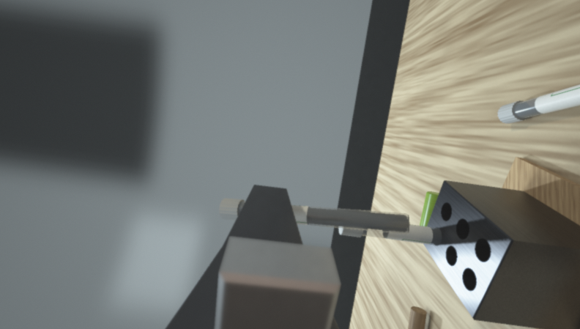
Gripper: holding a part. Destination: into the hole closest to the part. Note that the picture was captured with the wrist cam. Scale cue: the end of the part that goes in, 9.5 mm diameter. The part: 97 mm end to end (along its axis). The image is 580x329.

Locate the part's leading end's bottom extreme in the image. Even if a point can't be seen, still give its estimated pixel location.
[408, 233]
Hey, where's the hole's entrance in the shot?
[462, 228]
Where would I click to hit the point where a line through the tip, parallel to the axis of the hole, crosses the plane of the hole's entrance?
[467, 231]
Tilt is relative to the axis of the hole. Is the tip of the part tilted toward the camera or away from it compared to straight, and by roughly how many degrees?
Toward the camera, 18°
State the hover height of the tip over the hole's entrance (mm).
28
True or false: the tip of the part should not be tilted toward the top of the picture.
True
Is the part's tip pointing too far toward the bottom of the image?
No
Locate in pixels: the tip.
[408, 223]
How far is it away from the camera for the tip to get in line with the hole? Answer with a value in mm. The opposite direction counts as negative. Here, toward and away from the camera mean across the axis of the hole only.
4
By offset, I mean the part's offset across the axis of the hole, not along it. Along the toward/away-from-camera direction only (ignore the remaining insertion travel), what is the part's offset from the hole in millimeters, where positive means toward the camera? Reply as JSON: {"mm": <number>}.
{"mm": 4}
